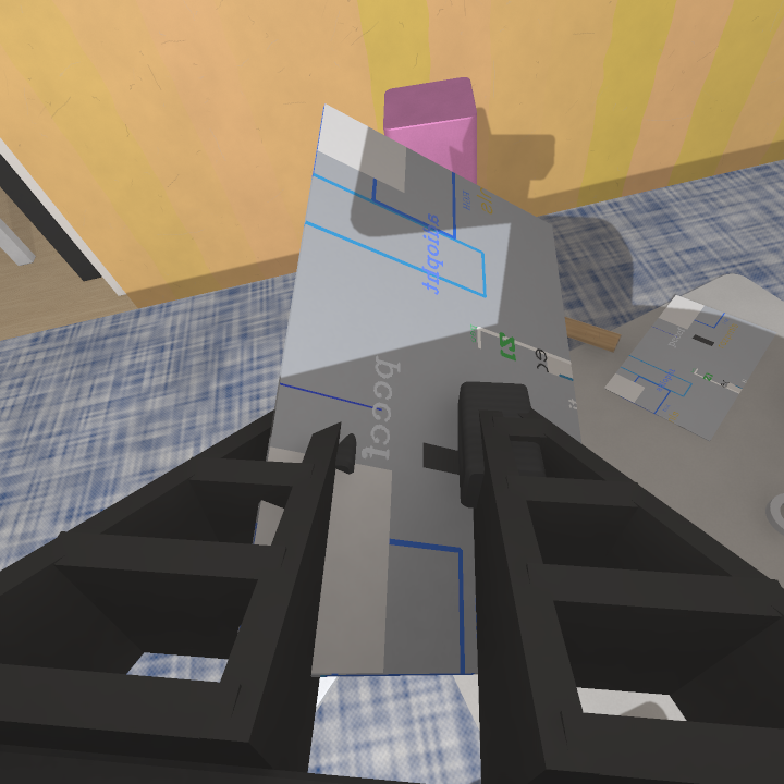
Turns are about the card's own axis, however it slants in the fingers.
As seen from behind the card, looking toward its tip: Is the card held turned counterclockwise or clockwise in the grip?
Clockwise

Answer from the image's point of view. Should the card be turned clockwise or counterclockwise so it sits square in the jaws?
Counterclockwise
